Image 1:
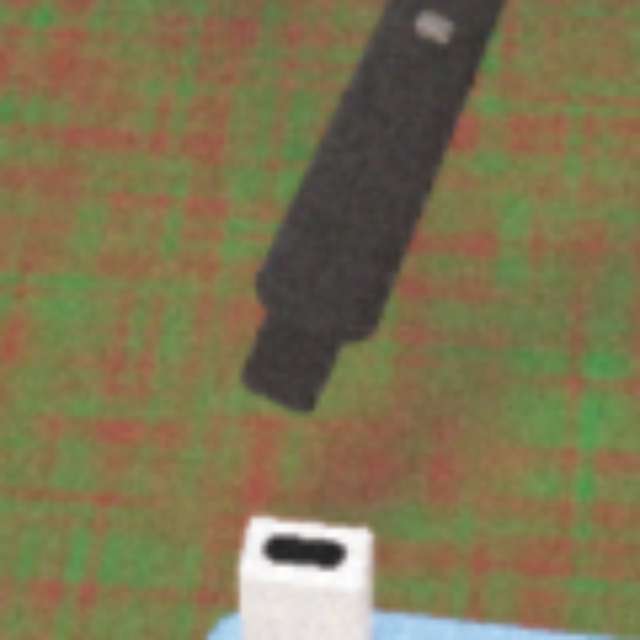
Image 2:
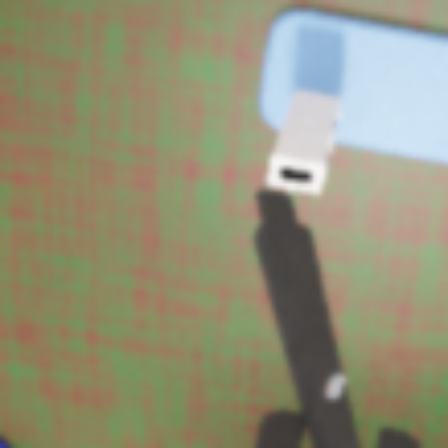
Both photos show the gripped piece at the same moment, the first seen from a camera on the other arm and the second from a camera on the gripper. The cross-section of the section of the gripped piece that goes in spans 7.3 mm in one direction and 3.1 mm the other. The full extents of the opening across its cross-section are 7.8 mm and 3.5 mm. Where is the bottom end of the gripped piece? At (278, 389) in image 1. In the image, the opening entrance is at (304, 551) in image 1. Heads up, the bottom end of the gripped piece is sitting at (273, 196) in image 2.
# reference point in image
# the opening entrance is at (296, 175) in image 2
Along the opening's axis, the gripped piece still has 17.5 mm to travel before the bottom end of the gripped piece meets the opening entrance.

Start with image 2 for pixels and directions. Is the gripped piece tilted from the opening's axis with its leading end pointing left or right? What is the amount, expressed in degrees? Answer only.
Left, 17 deg
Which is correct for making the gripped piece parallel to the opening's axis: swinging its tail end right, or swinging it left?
Left
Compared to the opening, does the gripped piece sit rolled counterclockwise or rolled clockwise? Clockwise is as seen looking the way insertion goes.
Clockwise
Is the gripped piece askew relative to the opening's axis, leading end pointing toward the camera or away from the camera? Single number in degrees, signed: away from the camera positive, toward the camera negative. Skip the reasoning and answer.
-1
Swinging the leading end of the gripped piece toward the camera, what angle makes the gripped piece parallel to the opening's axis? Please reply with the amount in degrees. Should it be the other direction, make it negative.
-1
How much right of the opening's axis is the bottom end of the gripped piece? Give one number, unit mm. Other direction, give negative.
-3
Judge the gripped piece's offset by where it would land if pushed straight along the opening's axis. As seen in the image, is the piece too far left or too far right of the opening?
Too far left
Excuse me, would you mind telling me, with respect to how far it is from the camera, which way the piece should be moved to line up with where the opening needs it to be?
Farther from the camera
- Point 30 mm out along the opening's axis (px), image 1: (296, 327)
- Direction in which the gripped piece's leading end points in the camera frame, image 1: [-0.23, 0.61, 0.76]
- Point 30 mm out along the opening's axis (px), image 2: (274, 248)
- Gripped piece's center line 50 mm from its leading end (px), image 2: (315, 369)
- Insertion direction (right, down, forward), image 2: [-0.01, -0.39, 0.92]
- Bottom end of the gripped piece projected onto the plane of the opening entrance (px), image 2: (286, 157)
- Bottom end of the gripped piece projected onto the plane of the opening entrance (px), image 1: (283, 516)
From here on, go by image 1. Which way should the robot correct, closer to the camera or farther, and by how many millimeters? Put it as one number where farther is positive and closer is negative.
-4 mm
